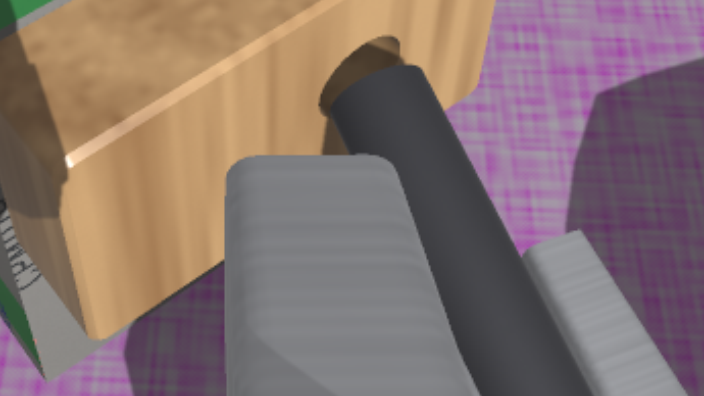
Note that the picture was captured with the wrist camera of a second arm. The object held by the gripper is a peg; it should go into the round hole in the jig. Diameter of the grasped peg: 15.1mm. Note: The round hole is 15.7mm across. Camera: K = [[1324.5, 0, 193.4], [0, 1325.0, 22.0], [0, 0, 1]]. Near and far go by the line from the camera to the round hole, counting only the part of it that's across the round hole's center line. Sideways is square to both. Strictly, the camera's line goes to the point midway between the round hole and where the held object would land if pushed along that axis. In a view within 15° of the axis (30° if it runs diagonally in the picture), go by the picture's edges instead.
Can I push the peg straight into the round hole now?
Not yet. Swing the peg's tail end 18° toward the top of the picture, pivoting on its tip. Move the peg 2.5 mm toward the viewer. Then push it straight in.

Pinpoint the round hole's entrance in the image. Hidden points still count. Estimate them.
(360, 77)

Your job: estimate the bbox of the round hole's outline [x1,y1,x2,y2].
[318, 35, 400, 118]

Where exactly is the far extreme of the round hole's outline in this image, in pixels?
(376, 92)

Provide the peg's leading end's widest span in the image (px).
103

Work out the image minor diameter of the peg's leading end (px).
40

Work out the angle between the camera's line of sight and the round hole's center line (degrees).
65

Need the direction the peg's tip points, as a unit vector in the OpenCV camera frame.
[-0.35, -0.80, 0.49]

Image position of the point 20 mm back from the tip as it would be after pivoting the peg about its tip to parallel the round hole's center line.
(471, 185)

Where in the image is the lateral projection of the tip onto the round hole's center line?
(371, 88)

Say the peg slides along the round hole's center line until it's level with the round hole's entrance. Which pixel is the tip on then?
(365, 82)
